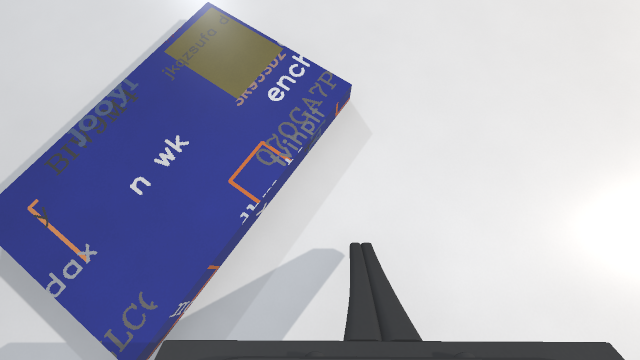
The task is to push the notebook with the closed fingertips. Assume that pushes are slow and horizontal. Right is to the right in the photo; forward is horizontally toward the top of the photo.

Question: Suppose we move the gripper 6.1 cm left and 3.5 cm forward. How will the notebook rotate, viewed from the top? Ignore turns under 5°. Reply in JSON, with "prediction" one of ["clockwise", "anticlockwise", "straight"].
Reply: {"prediction": "straight"}

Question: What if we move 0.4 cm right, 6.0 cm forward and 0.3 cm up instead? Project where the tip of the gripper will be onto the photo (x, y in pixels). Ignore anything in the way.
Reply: (363, 112)

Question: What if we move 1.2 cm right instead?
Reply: (389, 246)
